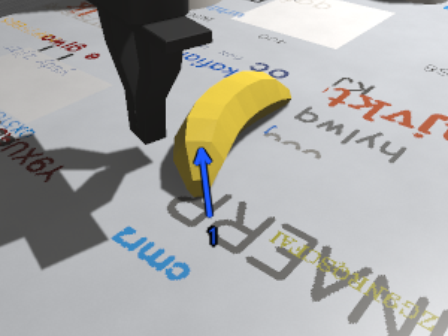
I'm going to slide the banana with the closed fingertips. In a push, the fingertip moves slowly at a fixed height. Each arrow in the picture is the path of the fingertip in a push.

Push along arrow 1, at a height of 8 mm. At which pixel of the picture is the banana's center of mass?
(228, 116)

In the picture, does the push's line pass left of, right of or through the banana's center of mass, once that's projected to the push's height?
Left of it

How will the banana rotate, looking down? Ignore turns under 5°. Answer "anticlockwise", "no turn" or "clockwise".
clockwise
